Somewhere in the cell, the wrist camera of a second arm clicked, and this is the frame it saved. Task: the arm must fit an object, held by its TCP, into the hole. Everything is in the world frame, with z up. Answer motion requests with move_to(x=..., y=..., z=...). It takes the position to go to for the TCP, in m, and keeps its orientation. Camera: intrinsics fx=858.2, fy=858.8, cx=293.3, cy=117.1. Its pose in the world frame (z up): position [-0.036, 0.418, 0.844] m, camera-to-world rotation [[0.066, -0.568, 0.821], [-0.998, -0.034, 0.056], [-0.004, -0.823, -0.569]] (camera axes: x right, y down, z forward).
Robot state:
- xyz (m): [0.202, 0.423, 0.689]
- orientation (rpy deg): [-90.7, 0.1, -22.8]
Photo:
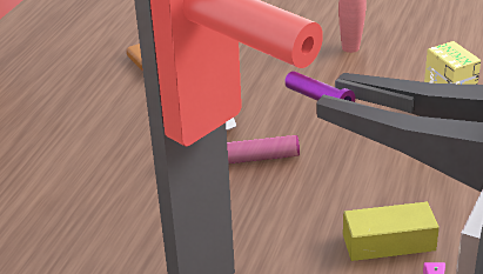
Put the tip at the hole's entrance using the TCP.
move_to(x=0.210, y=0.418, z=0.698)
